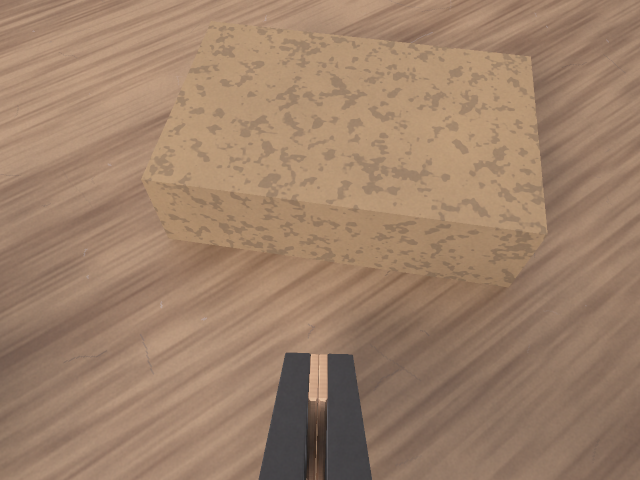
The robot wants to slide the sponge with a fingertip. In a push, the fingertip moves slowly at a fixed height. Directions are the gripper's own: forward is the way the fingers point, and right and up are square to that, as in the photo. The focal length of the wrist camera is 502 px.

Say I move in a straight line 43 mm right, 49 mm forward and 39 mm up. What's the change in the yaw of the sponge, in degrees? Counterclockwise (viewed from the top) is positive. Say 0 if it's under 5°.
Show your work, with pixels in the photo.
The push goes from [318, 392] to [468, 185].
In the photo, it goes mostly up.
The center of mass is at [351, 146].
The push's line passes right of the center of mass.
Pushing up, right of the center of mass, turns it counterclockwise.
Answer: 28

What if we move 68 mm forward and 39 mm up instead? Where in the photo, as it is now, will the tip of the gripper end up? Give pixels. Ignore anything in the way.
[324, 168]
